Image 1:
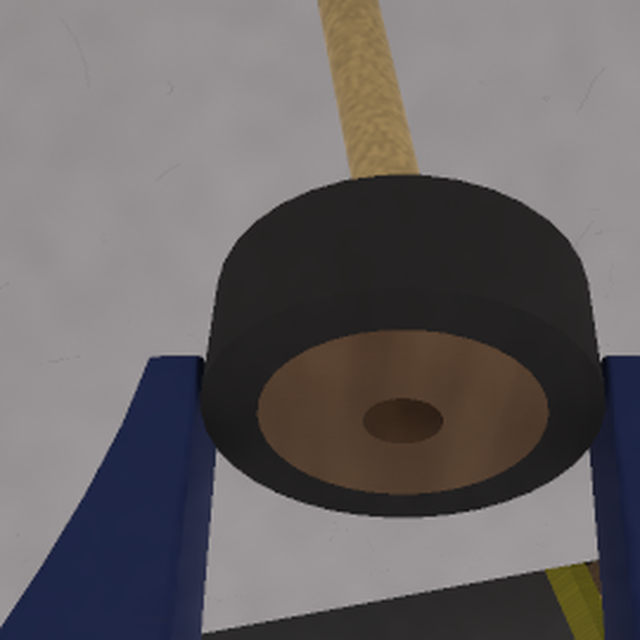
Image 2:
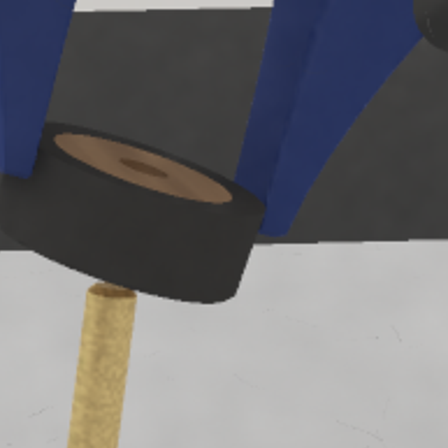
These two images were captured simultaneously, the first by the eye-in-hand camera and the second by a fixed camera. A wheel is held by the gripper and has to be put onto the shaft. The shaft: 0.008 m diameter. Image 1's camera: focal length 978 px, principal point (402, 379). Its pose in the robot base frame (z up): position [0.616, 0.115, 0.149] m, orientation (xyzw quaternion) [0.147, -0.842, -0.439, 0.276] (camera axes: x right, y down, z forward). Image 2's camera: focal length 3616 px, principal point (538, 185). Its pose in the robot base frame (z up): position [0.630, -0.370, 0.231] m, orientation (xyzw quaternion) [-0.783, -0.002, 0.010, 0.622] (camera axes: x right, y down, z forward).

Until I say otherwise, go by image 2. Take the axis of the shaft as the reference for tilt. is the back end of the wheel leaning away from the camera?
no

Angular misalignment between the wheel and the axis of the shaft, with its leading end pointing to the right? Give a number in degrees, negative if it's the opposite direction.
-11

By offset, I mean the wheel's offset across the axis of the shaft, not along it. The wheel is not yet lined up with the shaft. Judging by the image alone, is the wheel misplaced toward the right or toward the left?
Toward the left

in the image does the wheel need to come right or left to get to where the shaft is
right

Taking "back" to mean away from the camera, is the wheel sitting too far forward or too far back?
too far back

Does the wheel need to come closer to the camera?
Yes.
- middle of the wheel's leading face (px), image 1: (402, 309)
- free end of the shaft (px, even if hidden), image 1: (403, 262)
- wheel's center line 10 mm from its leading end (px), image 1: (402, 382)
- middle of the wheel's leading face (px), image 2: (112, 256)
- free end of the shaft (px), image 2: (113, 285)
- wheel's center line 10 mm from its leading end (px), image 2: (133, 197)
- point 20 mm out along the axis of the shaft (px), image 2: (129, 161)
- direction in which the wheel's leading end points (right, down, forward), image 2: [-0.34, 0.93, 0.15]
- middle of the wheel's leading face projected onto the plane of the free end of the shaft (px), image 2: (109, 281)
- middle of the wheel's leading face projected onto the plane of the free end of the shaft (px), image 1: (396, 280)

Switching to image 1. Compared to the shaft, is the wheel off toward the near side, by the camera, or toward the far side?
Toward the far side, 3.0 mm.
